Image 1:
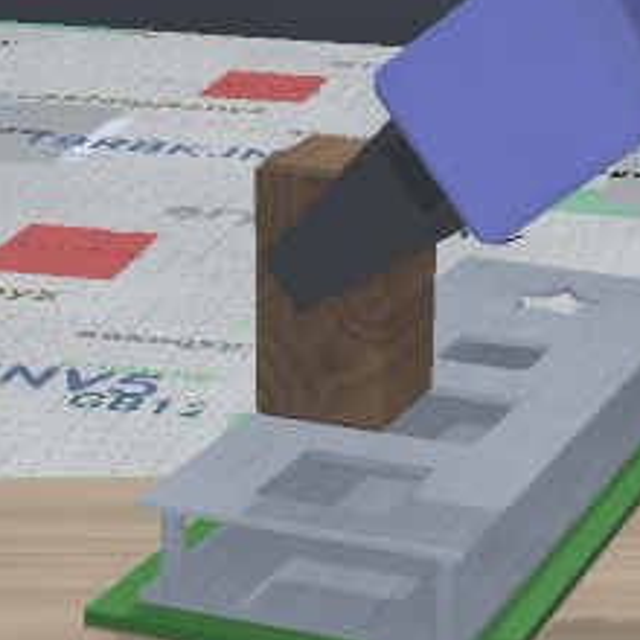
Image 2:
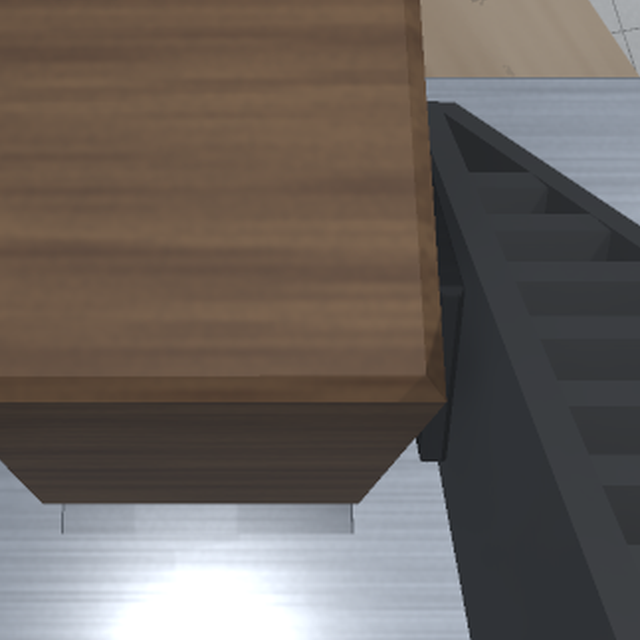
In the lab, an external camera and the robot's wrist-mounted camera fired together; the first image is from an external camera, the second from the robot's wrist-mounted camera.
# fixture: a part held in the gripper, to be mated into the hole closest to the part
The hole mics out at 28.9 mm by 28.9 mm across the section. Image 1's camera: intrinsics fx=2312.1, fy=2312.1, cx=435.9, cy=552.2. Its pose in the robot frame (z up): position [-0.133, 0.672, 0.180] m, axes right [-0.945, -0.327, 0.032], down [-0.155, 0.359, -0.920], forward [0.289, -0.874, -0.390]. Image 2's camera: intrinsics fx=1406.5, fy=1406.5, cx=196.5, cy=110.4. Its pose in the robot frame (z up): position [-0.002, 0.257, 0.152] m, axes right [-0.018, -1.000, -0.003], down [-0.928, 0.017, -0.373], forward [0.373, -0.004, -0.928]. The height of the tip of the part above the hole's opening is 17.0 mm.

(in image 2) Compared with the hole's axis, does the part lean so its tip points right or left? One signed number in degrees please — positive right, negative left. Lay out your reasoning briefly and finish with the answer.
Tip at [200, 350]
50 mm back along its center line: [194, 166]
If it were straight, that would be at [200, 166]
The difference has a component of 5.2 px left
At about 17.12 px/mm, that's 5.2 / 17.12 = 0.3 mm
Its top leans asin(0.3 / 50) = 0° that way
Answer: 0
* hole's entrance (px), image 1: [345, 481]
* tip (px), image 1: [345, 404]
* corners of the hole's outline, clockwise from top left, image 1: [252, 493], [308, 448], [435, 469], [385, 516]
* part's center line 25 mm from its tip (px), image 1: [346, 285]
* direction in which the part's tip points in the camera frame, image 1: [-0.03, 0.92, 0.40]
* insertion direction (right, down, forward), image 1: [-0.03, 0.92, 0.39]
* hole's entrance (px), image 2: [207, 387]
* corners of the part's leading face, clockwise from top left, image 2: [68, 219], [332, 218], [343, 491], [58, 491]
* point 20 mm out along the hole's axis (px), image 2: [207, 344]
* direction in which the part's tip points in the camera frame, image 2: [0.01, 0.37, 0.93]
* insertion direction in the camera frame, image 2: [0.00, 0.37, 0.93]
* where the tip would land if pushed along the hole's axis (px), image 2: [200, 386]
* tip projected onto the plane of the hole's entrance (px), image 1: [343, 482]
